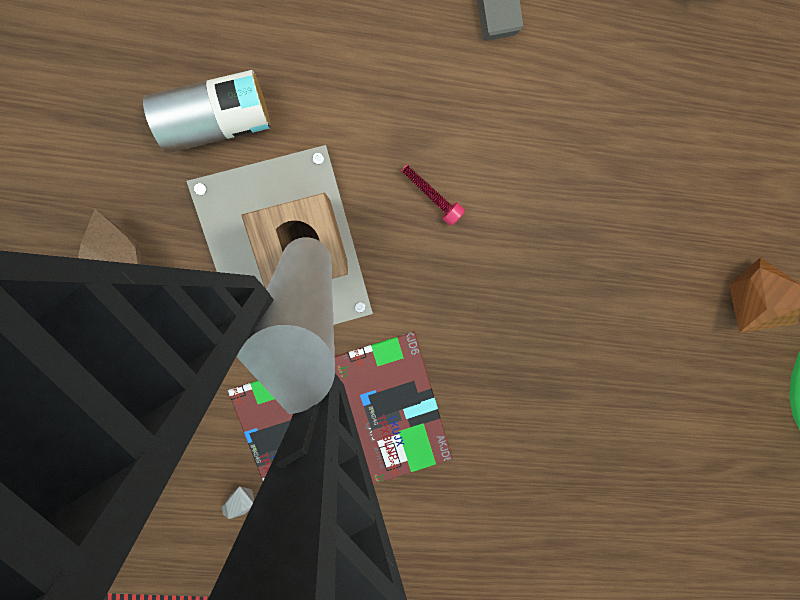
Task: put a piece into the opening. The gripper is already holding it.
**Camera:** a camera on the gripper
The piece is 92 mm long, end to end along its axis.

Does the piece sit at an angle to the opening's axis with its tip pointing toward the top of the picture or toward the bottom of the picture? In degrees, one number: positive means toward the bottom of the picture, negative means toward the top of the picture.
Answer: -8

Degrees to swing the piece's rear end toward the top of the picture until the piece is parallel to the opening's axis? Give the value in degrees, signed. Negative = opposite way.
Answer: 8

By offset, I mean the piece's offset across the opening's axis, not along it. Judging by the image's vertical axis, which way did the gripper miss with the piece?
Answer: Down

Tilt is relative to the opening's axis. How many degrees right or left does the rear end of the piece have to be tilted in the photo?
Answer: 2° left.

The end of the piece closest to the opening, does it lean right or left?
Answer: It leans left.

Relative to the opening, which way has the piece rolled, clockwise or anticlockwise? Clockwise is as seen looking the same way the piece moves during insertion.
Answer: anticlockwise

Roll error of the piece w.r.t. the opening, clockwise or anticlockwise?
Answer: anticlockwise
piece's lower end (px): (306, 262)
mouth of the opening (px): (295, 245)
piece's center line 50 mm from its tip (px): (298, 303)
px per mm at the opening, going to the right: 2.7
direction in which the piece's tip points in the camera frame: [-0.13, -0.30, 0.94]

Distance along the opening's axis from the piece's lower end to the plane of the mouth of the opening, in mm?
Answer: Can't tell exactly when looking along the axis: about 0 to 15 mm. A look from the side would settle it.
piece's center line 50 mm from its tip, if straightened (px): (291, 277)
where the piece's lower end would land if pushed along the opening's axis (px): (308, 260)
